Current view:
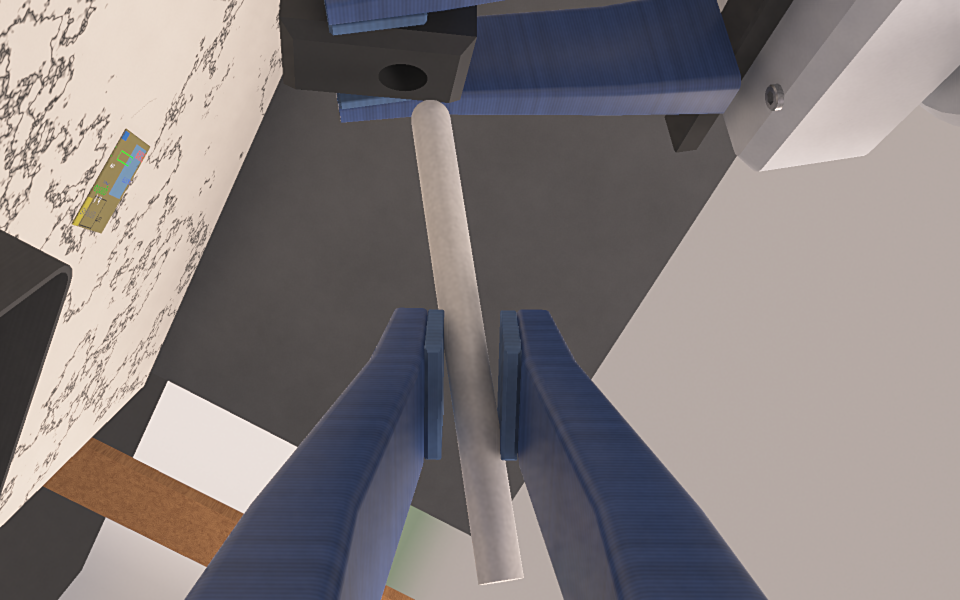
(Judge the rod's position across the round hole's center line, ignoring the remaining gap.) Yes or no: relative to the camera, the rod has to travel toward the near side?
No

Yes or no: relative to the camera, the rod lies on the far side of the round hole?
No

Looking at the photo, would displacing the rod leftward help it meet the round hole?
Yes

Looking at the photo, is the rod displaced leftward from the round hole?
No

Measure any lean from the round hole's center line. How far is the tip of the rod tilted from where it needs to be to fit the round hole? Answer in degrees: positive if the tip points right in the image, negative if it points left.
-9°
